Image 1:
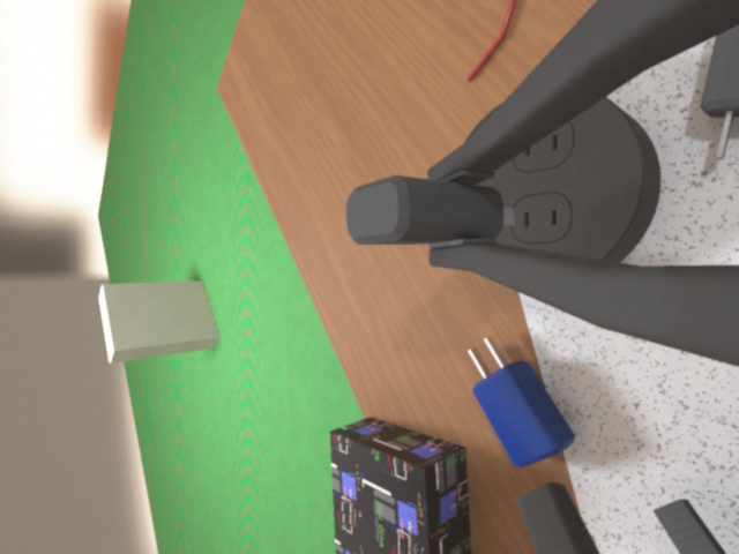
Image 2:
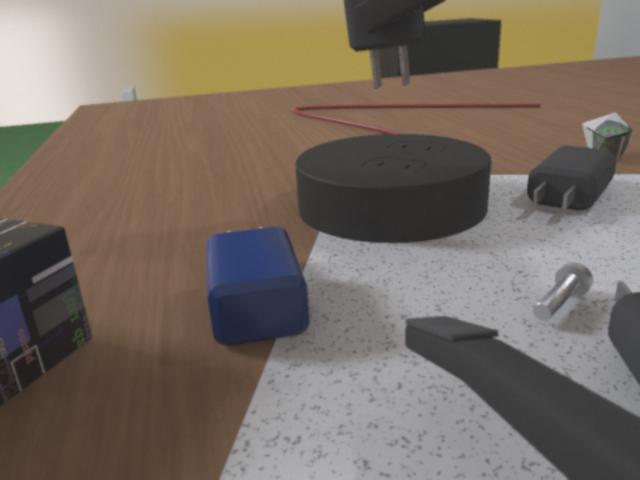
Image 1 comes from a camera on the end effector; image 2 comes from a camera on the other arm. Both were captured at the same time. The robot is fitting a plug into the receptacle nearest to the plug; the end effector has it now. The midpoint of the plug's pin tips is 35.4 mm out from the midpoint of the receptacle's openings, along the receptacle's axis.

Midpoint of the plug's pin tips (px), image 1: (498,218)
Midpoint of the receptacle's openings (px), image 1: (539,218)
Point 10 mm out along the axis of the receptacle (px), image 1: (529,216)
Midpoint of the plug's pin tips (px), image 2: (392,86)
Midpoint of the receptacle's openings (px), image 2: (393,164)
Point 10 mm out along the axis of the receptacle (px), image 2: (393,143)
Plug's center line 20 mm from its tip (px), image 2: (386,37)
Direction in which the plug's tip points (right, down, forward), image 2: [0.16, 0.91, 0.38]
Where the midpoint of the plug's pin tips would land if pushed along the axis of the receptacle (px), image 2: (392,166)
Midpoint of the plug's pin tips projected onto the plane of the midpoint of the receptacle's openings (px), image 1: (539,224)
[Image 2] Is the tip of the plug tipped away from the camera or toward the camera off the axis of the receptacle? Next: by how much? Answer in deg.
Toward, 0.6 degrees
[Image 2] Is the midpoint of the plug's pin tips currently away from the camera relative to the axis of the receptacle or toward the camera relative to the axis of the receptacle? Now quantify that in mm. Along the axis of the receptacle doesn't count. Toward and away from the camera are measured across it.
Toward, 2.5 mm
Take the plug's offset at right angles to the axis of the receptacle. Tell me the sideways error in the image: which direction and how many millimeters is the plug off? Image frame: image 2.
Left, 0.8 mm
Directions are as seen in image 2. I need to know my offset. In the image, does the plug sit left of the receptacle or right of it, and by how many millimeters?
Left of it, 0.8 mm
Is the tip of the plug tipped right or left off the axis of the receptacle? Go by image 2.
Right
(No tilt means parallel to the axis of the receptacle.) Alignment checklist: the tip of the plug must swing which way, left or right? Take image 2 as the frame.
left
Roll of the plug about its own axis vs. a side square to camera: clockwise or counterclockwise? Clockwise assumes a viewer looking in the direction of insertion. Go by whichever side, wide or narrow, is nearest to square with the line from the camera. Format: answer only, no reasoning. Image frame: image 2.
Clockwise
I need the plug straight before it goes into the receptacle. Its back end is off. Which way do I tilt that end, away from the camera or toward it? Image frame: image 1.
Toward the camera.
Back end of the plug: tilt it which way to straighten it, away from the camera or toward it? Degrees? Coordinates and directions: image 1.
Toward the camera, 5.6°
